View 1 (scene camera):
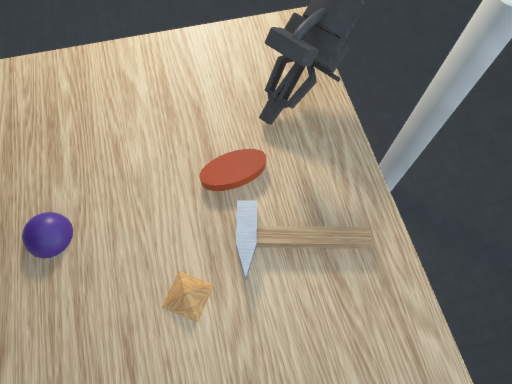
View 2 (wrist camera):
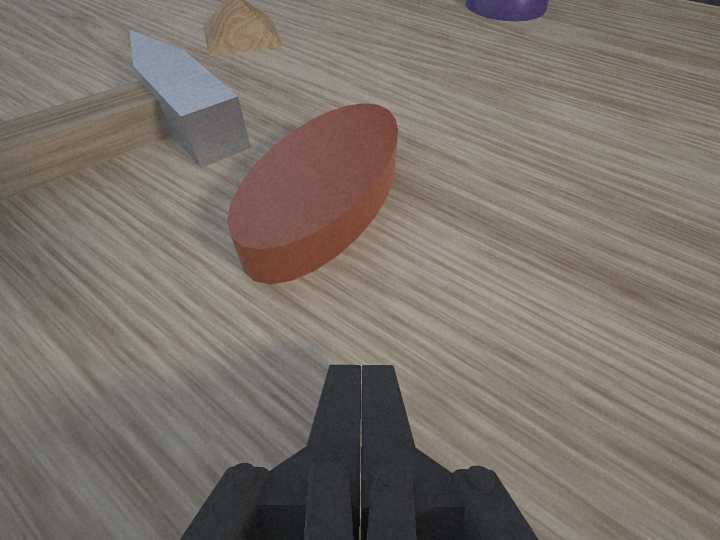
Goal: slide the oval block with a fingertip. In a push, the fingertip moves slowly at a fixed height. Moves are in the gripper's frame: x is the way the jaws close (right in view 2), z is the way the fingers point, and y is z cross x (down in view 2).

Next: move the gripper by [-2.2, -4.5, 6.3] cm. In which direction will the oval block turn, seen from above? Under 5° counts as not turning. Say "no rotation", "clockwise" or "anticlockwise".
clockwise

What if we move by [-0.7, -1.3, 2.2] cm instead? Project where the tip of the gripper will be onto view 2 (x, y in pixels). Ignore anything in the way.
[340, 322]

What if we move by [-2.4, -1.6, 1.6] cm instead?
[283, 321]

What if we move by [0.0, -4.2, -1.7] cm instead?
[360, 272]

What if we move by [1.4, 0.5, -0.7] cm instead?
[414, 428]

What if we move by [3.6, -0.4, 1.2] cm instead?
[480, 365]

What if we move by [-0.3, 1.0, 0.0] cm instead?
[349, 428]

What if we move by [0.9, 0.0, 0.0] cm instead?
[394, 398]
